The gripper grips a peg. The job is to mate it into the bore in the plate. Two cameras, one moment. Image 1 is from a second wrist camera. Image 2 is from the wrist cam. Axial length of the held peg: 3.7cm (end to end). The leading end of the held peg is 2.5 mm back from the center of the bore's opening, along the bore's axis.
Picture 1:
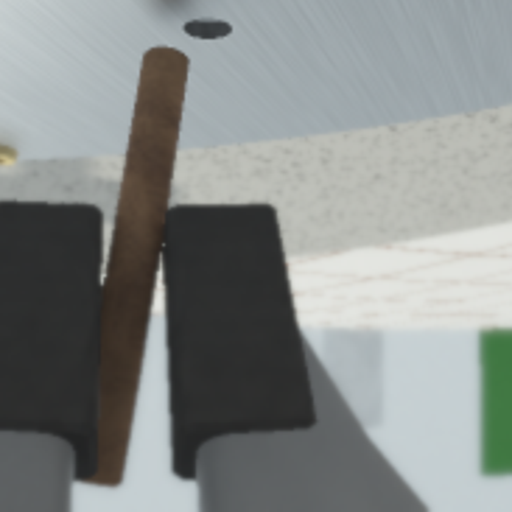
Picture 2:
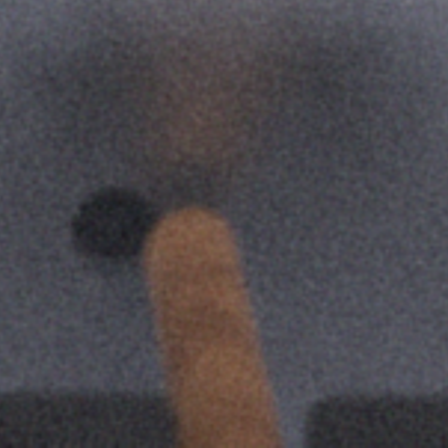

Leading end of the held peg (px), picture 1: (166,54)
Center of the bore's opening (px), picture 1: (207,29)
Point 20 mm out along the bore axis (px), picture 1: (199,251)
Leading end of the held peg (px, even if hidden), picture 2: (189,247)
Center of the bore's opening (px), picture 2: (114,232)
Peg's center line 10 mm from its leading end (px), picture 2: (213,368)
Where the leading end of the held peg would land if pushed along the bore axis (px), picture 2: (188,221)
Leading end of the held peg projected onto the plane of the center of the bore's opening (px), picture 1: (168,28)
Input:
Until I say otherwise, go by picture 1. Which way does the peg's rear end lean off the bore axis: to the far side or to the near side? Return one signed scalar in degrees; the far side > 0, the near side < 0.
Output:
-2
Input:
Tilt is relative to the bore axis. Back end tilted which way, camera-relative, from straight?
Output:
Toward the camera.
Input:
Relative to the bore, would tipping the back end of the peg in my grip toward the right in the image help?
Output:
Yes
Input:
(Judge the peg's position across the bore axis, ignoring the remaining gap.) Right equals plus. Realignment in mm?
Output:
3.5 mm
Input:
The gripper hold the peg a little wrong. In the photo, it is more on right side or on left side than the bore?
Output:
Left side
